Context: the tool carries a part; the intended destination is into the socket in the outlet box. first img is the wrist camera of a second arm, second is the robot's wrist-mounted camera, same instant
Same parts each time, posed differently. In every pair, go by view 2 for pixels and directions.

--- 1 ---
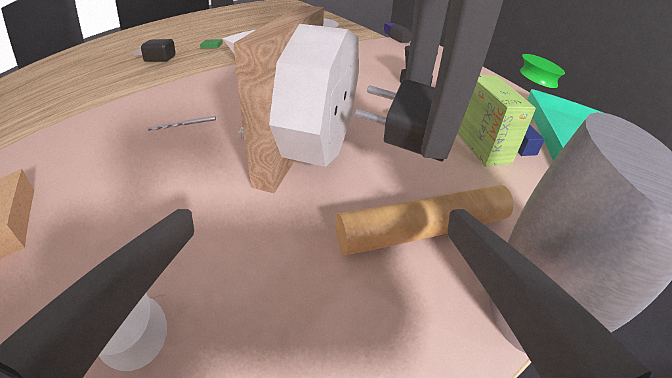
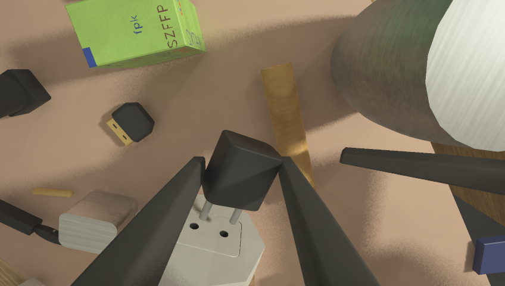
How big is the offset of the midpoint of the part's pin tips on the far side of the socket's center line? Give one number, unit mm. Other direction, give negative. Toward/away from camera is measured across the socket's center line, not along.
-5.4
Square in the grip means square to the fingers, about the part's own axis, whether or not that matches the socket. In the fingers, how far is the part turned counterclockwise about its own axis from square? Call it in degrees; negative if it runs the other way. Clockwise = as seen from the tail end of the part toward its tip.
20
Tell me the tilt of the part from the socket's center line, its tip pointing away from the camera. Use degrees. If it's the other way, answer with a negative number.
-2
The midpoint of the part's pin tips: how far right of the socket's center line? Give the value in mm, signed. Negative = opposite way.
3.2
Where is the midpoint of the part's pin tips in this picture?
[217, 220]

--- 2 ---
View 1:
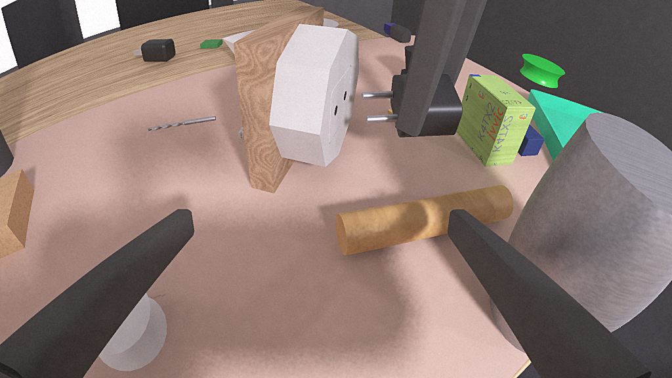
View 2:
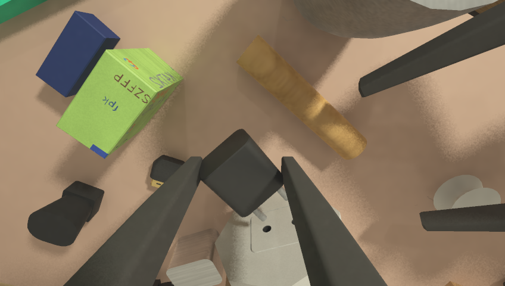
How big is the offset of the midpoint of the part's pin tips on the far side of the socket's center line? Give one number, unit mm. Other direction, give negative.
-0.1
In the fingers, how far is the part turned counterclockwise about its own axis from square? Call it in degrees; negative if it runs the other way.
20
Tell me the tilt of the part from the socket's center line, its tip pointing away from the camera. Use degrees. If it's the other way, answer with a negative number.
4
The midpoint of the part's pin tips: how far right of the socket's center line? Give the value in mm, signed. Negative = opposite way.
0.2
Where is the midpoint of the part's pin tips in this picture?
[276, 208]

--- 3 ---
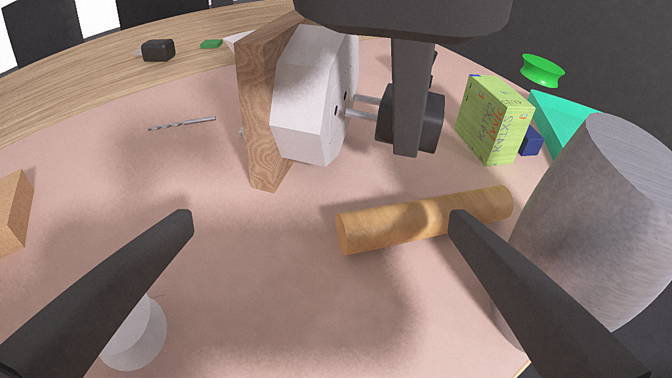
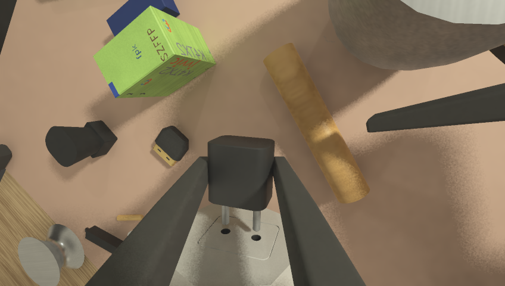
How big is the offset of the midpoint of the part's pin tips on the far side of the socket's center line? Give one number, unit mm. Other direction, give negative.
-0.1
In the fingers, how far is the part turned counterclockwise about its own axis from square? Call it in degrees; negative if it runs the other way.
-17
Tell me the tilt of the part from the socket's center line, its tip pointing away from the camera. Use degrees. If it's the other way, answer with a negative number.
0
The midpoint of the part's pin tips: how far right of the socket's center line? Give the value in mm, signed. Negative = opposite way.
0.0
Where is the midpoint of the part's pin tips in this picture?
[240, 226]
